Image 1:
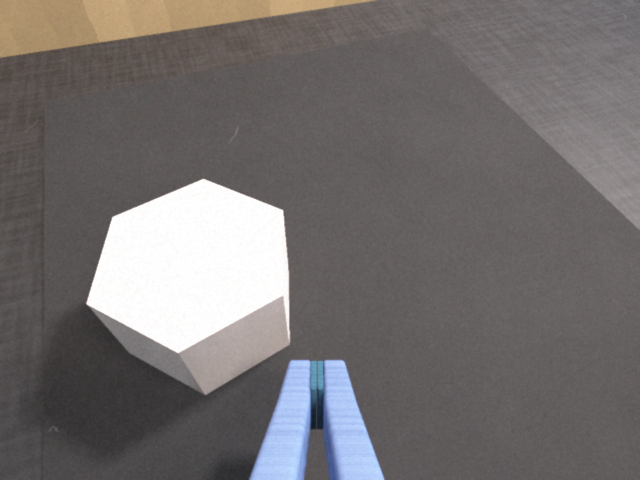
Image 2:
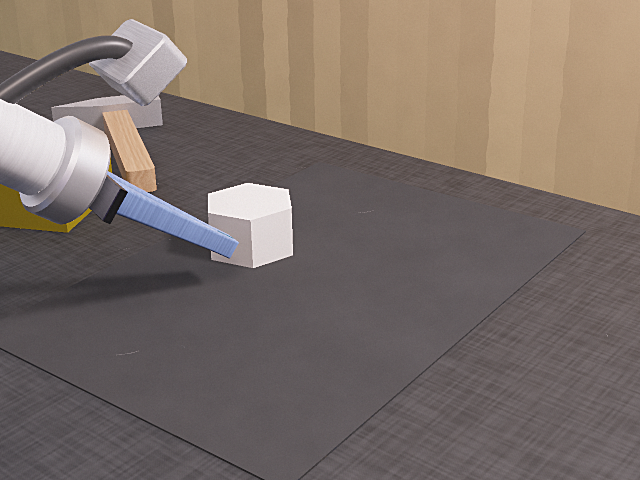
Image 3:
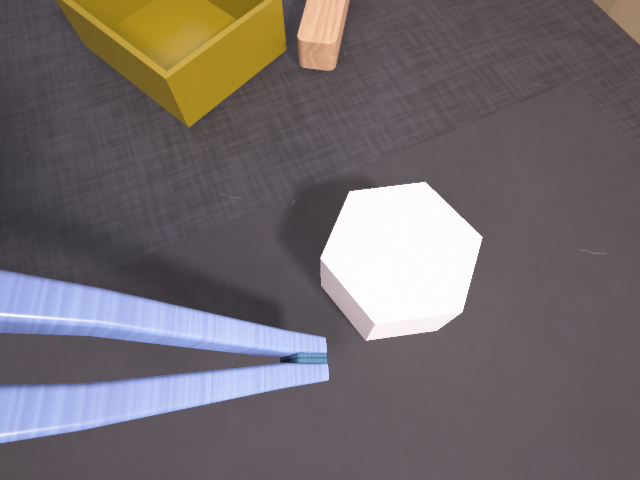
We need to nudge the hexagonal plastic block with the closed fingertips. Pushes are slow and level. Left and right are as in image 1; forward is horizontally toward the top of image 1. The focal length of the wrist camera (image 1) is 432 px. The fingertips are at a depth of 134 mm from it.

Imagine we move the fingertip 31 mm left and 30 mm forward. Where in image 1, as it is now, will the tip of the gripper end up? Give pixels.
[229, 294]

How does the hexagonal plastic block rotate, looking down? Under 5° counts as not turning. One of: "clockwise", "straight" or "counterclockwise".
straight

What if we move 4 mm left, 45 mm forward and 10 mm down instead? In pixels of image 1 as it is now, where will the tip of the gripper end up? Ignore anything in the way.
[307, 274]

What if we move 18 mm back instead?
[316, 442]

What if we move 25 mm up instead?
[315, 346]
